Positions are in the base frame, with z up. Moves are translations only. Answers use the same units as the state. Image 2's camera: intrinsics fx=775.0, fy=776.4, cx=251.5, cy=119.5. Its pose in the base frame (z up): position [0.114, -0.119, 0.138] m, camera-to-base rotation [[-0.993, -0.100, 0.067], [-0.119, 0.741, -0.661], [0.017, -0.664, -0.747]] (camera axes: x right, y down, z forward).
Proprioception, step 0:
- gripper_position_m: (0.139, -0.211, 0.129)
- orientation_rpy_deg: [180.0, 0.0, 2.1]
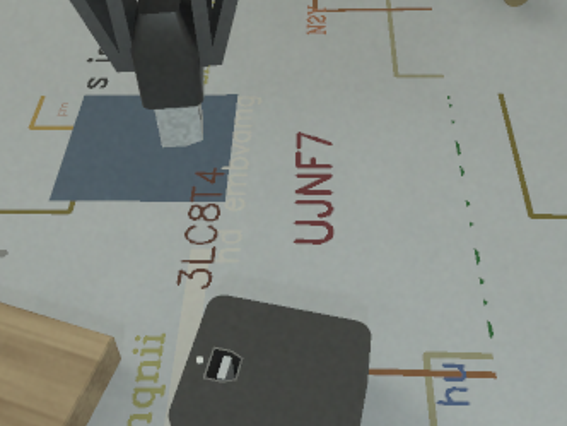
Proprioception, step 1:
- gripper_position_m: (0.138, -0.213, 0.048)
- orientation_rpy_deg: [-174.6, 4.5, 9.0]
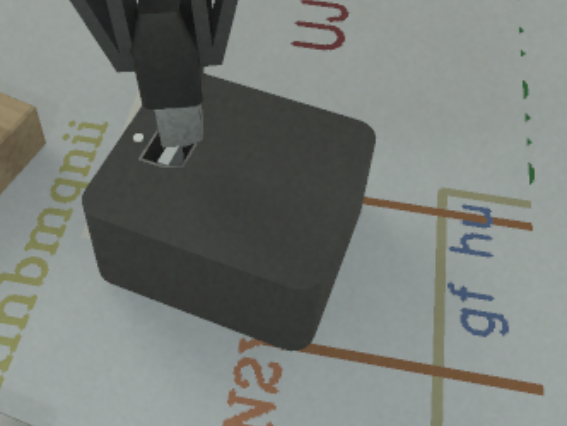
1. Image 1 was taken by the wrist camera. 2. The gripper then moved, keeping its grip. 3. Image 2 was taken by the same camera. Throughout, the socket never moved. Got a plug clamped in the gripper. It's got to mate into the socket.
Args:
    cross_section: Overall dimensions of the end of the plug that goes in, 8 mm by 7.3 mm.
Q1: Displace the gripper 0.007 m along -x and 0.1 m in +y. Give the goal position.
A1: (0.131, -0.113, 0.048)
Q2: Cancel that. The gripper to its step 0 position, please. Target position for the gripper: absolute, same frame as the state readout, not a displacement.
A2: (0.139, -0.211, 0.129)
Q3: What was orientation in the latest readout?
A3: [-174.6, 4.5, 9.0]
